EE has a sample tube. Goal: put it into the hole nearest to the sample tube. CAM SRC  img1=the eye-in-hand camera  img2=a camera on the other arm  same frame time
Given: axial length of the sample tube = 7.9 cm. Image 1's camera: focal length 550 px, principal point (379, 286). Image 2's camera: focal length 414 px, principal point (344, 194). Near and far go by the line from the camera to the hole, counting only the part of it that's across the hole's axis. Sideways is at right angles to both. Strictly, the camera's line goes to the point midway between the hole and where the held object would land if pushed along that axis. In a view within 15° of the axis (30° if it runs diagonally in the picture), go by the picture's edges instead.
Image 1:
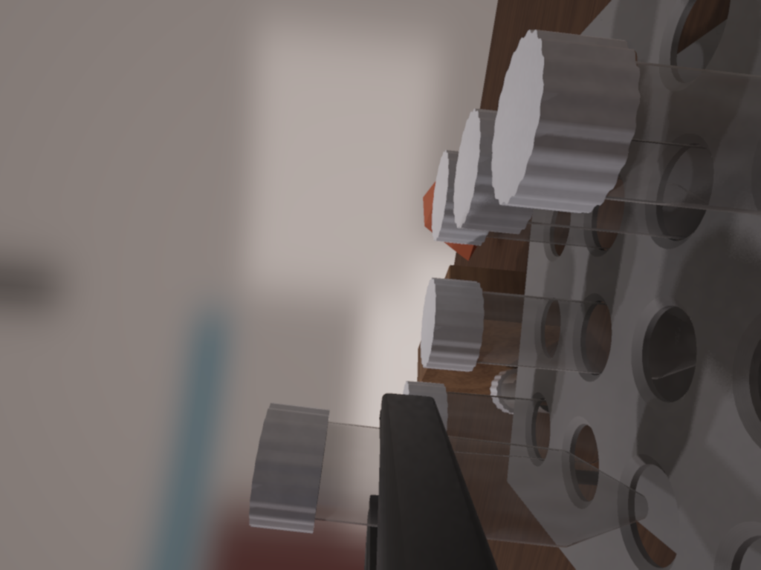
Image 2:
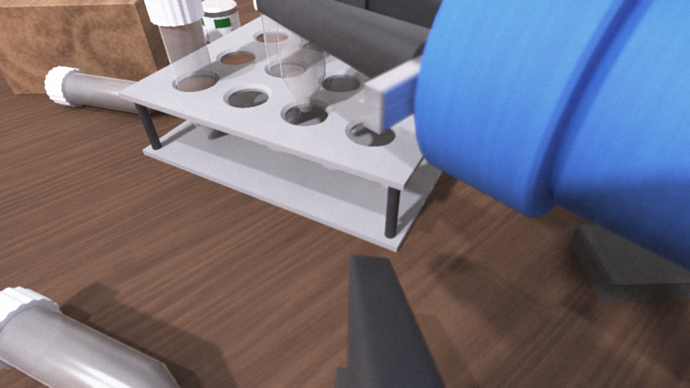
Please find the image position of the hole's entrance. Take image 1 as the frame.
(645, 513)
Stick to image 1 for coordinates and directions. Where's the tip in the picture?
(641, 506)
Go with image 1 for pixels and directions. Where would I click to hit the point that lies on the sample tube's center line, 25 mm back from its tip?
(524, 492)
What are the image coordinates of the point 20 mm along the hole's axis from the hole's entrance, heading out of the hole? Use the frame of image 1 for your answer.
(550, 506)
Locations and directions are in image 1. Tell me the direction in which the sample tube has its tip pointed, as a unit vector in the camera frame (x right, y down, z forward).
[0.99, 0.13, 0.05]
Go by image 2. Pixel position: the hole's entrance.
(306, 111)
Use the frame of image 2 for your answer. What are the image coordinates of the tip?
(305, 109)
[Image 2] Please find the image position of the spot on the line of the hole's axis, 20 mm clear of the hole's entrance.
(302, 70)
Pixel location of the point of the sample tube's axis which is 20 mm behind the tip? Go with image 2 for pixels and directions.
(303, 67)
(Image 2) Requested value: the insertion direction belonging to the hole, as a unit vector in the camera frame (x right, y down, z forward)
[0.01, 0.74, 0.67]
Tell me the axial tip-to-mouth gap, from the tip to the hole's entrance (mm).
0.2
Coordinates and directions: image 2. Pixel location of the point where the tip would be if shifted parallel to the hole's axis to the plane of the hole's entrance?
(305, 110)
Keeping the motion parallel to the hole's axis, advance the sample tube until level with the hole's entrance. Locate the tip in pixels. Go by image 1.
(643, 506)
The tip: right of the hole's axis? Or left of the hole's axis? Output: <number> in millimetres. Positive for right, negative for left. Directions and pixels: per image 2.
-0.3
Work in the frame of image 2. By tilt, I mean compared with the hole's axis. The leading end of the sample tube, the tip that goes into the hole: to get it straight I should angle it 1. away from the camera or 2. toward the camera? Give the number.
1
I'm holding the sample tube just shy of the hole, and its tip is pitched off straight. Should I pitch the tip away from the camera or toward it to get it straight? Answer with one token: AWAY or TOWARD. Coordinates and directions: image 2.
AWAY
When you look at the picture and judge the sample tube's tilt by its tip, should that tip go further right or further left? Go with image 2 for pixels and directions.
The tip should go further right.
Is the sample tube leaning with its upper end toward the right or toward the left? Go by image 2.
Its upper end is leaning toward the right.
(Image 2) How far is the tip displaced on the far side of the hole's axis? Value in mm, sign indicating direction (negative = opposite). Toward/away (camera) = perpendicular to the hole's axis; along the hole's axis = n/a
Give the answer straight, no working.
1.4
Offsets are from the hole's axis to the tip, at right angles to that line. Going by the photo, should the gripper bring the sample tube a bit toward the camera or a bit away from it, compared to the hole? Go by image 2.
A bit toward the camera, 1.4 mm.
